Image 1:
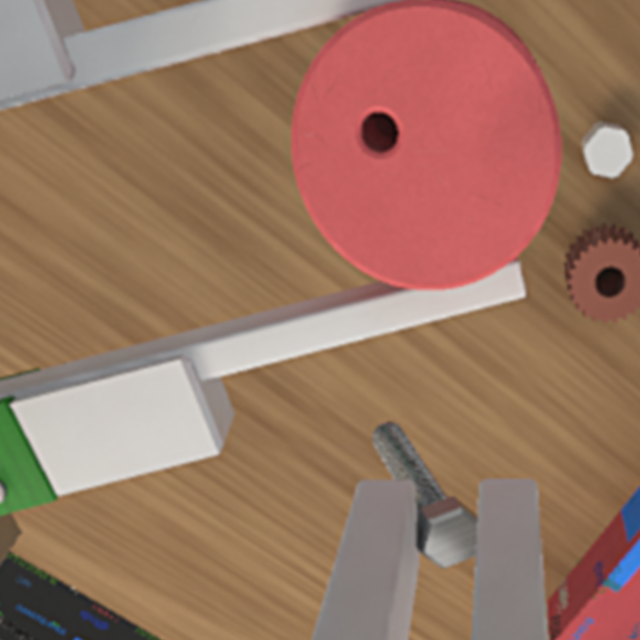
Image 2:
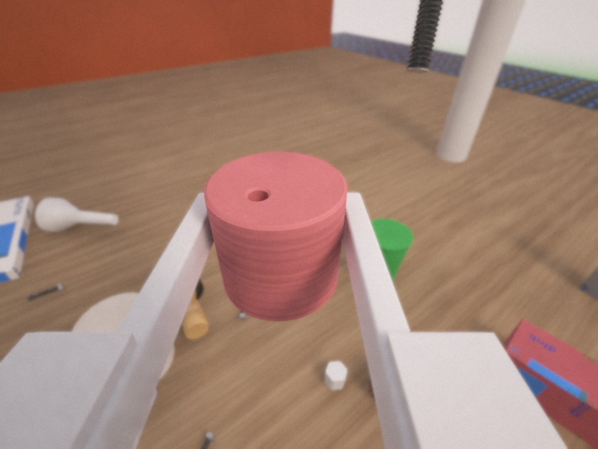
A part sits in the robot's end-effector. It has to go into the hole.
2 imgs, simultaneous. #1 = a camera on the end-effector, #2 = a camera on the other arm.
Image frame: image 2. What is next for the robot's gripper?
Swing the part's tail end 4.2° left and 20.2° towards the camera, pivoting on its tip. Shift the part 31.0 mm left and 1.9 mm away from the camera. Then guide it straight in.

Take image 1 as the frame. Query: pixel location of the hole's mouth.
(379, 132)

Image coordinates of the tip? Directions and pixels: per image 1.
(387, 435)

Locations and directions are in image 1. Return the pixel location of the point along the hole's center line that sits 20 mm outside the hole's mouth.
(359, 155)

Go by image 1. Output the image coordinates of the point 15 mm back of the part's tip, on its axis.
(421, 490)

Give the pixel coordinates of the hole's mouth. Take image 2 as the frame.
(257, 193)

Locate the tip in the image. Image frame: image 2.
(417, 71)

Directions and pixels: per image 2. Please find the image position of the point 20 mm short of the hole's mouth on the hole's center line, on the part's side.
(249, 111)

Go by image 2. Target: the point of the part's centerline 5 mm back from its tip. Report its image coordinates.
(423, 39)

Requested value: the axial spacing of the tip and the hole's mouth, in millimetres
28.6

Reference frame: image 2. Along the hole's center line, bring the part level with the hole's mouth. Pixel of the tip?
(388, 204)

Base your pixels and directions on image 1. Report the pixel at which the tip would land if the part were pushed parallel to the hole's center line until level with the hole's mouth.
(407, 358)

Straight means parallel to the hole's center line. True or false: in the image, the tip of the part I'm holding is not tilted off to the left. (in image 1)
False
